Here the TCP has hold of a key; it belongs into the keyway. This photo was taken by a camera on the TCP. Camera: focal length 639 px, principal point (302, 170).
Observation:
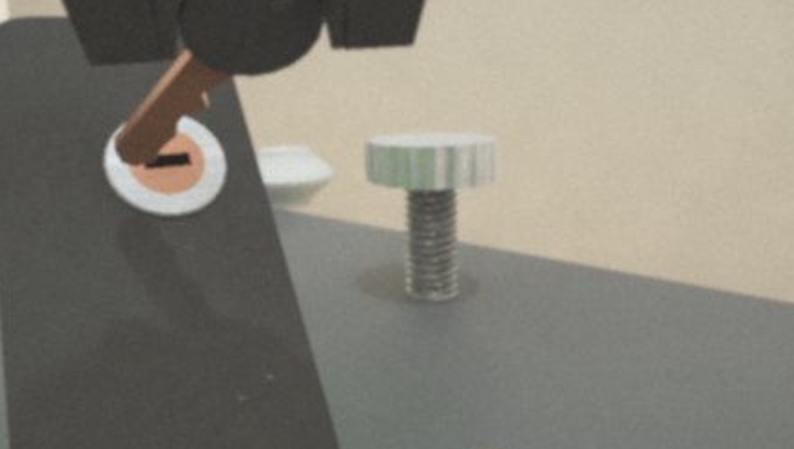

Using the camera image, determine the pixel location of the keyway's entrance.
(167, 160)
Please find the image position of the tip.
(128, 159)
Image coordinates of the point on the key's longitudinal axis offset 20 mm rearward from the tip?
(189, 89)
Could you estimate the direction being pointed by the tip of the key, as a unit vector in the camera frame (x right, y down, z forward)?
[-0.61, 0.50, 0.61]
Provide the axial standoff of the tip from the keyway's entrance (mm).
7.6 mm
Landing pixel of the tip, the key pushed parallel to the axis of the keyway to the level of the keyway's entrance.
(125, 181)
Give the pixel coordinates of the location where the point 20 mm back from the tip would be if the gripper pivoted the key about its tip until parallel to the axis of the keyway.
(139, 86)
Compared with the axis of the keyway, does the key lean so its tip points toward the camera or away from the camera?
toward
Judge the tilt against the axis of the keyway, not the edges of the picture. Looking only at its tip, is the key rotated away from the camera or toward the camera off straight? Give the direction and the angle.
Toward the camera, 8°
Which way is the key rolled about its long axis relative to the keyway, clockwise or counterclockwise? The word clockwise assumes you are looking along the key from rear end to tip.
clockwise
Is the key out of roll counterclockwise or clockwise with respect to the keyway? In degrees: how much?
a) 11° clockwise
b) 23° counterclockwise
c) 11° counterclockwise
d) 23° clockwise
a
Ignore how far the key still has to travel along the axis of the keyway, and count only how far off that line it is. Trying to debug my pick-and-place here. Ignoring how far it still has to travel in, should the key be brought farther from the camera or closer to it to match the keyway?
Farther
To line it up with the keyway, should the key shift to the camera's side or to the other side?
the other side
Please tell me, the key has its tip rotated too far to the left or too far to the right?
Too far to the left.
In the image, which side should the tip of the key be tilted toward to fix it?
Right
